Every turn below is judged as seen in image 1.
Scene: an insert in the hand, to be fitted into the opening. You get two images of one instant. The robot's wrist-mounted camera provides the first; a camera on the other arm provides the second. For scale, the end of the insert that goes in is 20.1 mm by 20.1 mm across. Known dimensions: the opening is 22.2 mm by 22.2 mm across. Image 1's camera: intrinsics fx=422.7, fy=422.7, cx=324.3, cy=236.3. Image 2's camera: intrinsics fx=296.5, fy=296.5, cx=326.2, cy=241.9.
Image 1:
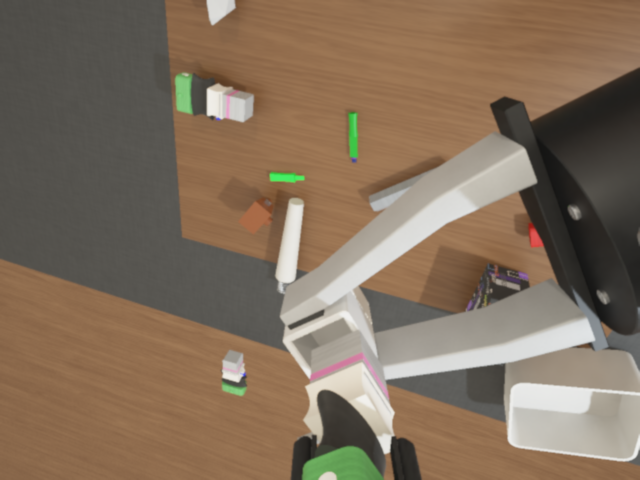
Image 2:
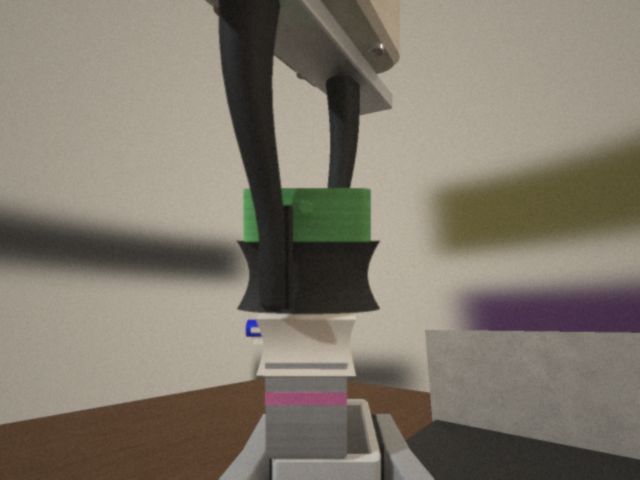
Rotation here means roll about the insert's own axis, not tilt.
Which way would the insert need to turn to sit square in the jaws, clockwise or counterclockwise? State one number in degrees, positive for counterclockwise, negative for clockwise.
-30
